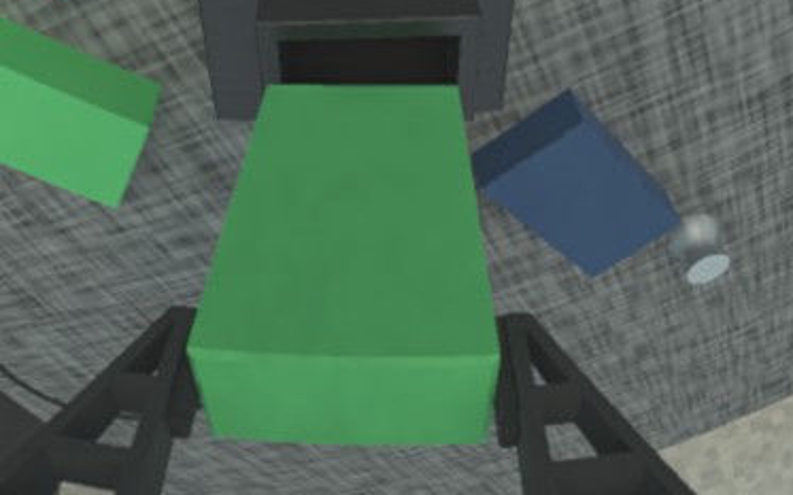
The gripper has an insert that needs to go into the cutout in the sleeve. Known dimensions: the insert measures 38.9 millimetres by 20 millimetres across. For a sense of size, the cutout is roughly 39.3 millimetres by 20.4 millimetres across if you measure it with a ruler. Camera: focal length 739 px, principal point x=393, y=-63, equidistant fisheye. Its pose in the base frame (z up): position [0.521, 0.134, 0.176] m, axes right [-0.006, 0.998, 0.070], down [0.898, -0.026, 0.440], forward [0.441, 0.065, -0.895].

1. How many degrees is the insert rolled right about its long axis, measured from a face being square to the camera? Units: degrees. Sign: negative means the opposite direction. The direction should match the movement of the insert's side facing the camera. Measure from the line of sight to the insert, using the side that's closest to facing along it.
-4
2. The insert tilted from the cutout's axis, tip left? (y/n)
no
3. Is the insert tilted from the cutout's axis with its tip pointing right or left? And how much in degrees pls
4 degrees right
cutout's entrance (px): x=369, y=76
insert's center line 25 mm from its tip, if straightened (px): x=368, y=211
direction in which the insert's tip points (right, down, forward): [0.00, -0.29, 0.96]
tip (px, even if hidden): x=363, y=124
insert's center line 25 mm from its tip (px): x=358, y=195
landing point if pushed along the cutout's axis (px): x=361, y=92
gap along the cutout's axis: 11 mm
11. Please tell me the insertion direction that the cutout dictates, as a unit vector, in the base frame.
[0.00, 0.00, -1.00]
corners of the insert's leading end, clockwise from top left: x=273, y=86, x=452, y=87, x=449, y=159, x=279, y=158
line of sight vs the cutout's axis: 37 degrees
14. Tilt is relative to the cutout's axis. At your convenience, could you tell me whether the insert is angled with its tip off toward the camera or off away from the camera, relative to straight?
Away
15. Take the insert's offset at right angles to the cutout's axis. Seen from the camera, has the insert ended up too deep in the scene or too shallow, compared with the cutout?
Too deep
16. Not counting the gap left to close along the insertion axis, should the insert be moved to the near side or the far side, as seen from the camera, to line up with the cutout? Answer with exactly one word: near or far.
near
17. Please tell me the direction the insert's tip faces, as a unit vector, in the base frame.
[0.16, 0.07, -0.98]
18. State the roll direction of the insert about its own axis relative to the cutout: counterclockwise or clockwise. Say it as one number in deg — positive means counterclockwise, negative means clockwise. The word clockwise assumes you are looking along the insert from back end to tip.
0
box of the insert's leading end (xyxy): [273, 86, 452, 159]
